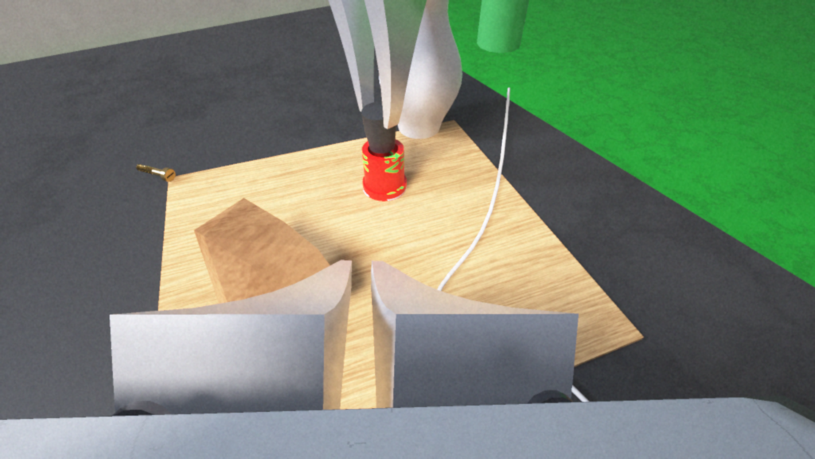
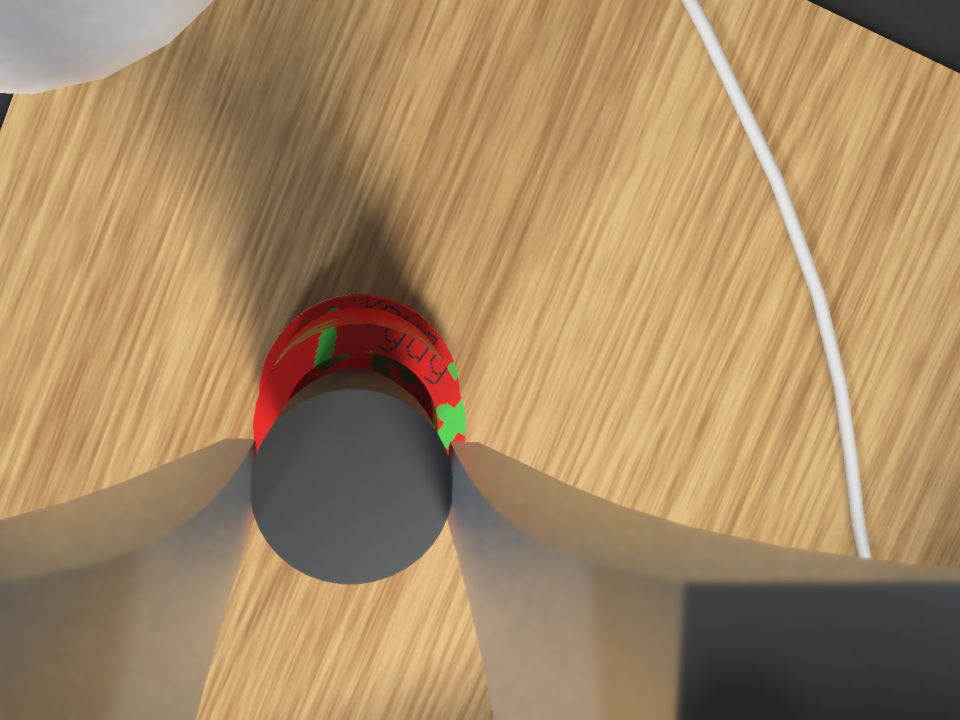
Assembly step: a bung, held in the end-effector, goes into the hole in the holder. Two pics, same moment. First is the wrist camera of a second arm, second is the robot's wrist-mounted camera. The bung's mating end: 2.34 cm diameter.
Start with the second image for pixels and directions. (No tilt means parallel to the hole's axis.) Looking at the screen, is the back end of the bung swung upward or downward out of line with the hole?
downward
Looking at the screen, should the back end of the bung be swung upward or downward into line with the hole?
upward
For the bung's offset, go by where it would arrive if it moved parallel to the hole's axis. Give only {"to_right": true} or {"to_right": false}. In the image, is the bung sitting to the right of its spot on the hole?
{"to_right": false}
